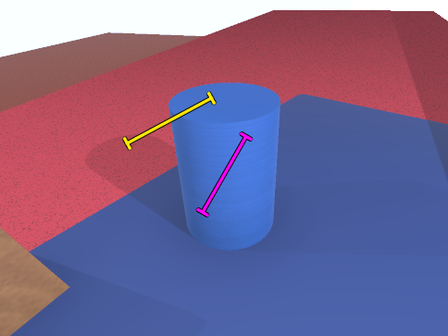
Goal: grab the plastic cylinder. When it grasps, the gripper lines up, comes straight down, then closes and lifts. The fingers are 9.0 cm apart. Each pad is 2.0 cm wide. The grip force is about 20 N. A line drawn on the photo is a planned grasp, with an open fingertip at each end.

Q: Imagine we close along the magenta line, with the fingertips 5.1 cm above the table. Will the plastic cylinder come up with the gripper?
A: Yes.
